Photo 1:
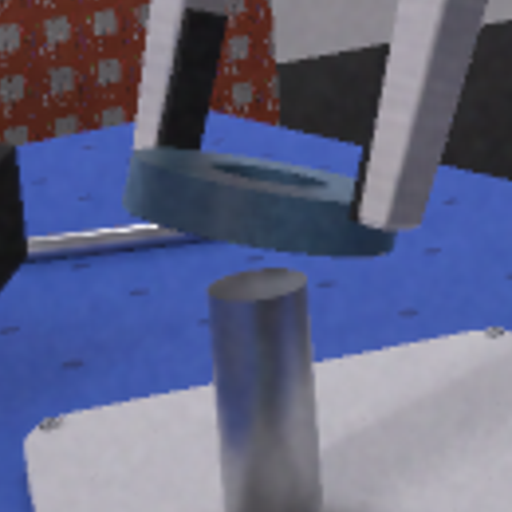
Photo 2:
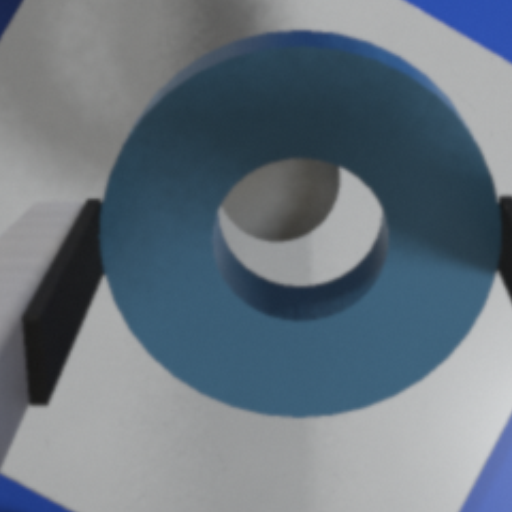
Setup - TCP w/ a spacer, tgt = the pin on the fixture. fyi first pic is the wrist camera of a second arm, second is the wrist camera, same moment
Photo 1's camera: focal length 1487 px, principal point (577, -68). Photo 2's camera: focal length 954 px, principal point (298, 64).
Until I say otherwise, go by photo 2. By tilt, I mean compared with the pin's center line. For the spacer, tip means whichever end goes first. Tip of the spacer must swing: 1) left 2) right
1

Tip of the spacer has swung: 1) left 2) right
2

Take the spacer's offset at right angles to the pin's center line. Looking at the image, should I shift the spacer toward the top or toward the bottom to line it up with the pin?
Shift it toward the top of the image.

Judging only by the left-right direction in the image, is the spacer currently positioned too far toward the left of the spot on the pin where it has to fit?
No

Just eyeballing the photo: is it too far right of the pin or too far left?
It's too far right.

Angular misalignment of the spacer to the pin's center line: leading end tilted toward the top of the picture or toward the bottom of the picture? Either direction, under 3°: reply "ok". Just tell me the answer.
up
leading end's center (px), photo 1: (259, 226)
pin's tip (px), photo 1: (257, 284)
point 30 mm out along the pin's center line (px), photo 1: (244, 110)
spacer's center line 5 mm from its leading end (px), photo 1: (265, 197)
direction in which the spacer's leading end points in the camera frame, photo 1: [-0.19, 0.98, -0.08]
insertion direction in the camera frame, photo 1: [0.05, 0.99, 0.09]
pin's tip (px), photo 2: (278, 179)
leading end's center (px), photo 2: (300, 211)
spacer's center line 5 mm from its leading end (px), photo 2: (300, 227)
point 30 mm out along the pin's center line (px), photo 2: (300, 204)
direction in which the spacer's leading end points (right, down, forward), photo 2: [0.00, -0.25, 0.97]
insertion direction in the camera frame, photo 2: [-0.10, 0.03, 0.99]
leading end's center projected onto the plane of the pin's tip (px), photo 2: (293, 203)
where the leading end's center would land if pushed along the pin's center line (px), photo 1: (263, 276)
